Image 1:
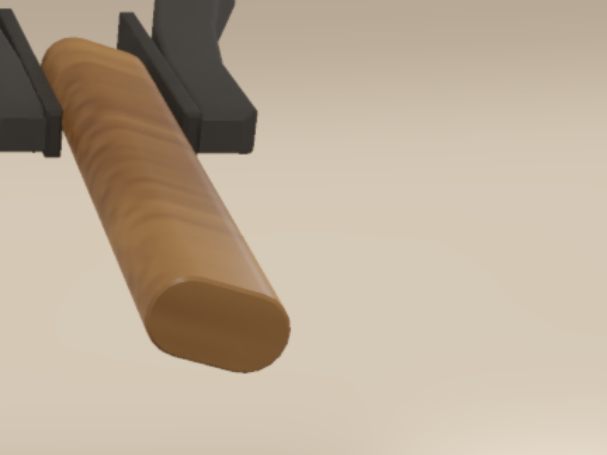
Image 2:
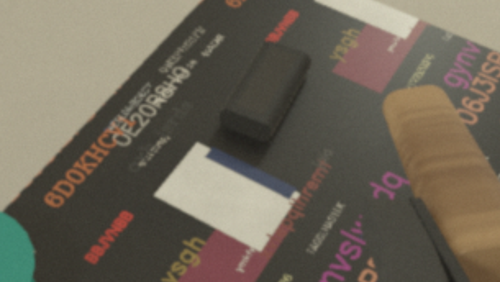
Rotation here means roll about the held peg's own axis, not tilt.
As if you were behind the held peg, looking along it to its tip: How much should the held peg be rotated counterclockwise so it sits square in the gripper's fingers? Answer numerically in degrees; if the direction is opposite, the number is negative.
-16
